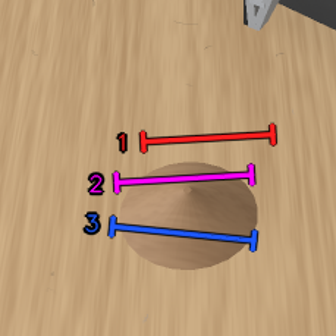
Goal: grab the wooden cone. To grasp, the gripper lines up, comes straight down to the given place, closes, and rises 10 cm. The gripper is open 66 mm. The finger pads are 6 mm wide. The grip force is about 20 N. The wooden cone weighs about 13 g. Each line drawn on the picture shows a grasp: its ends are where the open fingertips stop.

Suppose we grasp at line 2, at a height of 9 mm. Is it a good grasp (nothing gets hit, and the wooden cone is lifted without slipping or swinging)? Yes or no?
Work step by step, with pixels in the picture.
Open fingertips: (116, 182) and (251, 174)
Way in: clear.
The fingers overlap it by 3 mm from their tips.
They meet a corner or a slope.
That's too steep for friction to hold.
Answer: No
